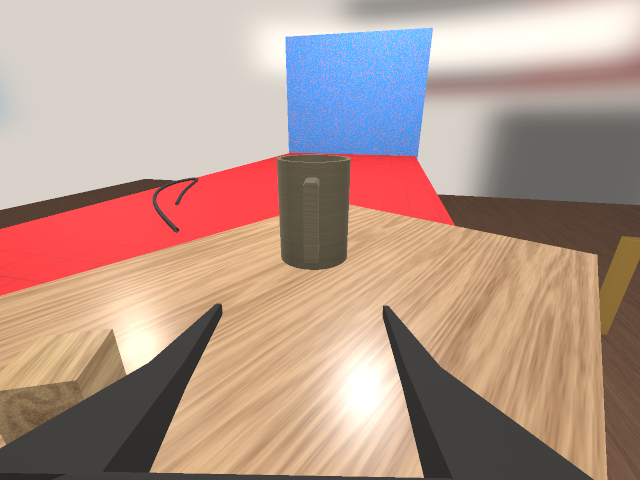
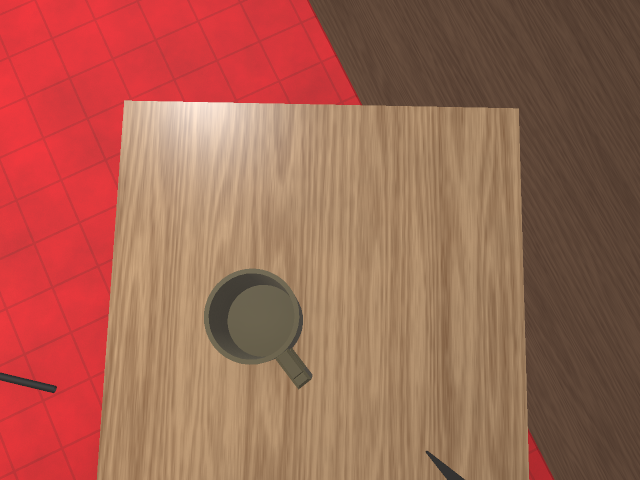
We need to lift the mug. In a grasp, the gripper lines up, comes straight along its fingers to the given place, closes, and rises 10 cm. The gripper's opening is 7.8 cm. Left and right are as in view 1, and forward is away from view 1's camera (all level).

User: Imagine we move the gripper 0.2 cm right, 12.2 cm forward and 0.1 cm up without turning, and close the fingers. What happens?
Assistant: It's held firmly, and lifts cleanly.
